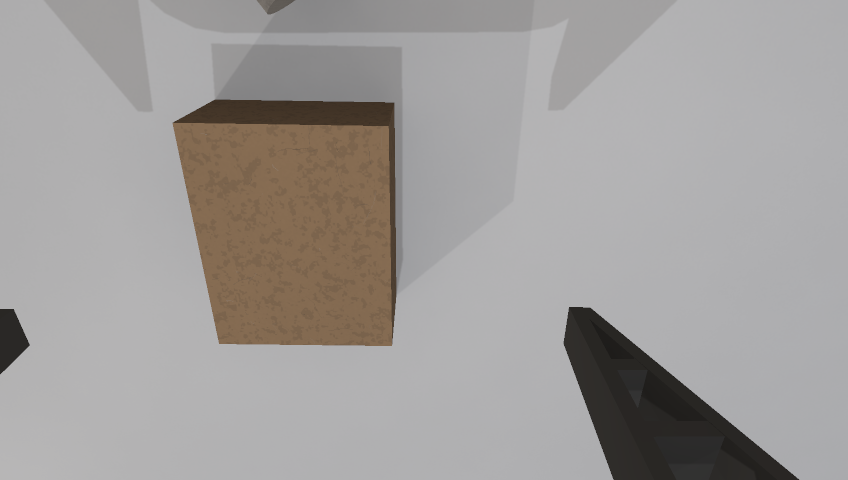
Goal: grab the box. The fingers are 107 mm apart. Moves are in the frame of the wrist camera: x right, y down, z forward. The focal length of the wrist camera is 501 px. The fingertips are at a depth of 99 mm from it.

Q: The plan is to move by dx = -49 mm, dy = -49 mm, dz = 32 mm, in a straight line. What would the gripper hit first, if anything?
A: The box

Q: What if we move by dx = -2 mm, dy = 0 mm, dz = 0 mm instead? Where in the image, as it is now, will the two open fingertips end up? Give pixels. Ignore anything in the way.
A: [10, 327] and [554, 325]

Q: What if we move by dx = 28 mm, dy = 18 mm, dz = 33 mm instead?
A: [230, 375] and [639, 374]

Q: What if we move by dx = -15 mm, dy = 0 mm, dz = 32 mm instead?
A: [62, 306] and [473, 304]

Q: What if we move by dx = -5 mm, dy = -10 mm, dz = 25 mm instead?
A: [82, 270] and [517, 269]

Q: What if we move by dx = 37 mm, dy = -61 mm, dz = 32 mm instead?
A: [261, 72] and [672, 70]

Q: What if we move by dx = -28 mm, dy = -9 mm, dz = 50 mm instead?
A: [64, 266] and [424, 265]

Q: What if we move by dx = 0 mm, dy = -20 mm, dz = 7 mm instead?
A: [49, 226] and [556, 224]
